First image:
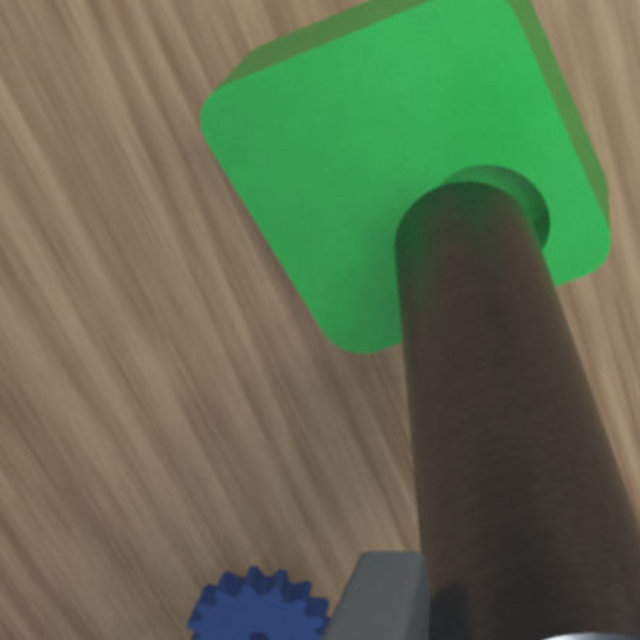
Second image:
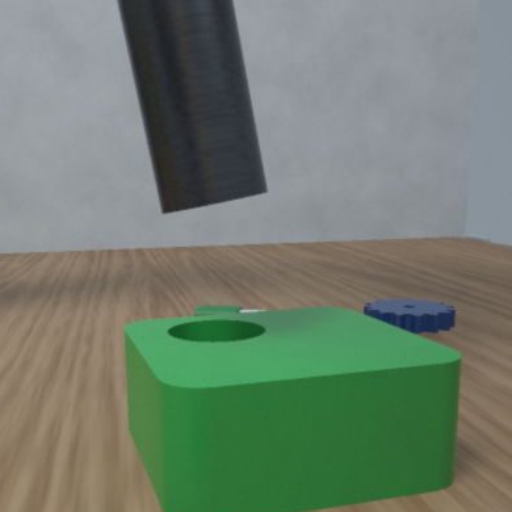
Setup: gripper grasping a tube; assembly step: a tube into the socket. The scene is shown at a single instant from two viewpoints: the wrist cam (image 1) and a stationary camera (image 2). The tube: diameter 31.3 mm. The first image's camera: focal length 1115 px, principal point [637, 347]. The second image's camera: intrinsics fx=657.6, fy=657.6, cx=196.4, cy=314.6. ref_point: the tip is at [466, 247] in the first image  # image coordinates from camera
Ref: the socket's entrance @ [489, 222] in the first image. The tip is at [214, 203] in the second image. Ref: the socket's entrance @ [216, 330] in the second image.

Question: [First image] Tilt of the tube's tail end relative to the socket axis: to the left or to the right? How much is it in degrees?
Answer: right, 10°
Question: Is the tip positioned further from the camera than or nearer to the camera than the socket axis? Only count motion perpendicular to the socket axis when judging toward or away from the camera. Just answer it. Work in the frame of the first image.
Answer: nearer
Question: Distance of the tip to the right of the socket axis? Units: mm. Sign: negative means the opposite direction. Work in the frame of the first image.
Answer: -4.1
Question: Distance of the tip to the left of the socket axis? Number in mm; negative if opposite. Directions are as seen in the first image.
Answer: 4.1
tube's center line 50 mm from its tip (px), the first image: [491, 362]
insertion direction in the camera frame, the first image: [-0.04, -0.50, 0.86]
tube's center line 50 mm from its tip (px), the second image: [179, 23]
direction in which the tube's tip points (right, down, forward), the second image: [0.20, 0.96, 0.18]
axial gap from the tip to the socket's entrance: 40.7 mm
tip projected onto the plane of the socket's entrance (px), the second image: [217, 339]
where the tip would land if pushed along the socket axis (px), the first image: [480, 178]
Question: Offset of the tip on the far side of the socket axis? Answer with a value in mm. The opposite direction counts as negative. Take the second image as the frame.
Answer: -12.0
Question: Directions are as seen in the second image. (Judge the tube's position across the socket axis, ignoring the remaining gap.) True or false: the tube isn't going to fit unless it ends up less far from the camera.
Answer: False
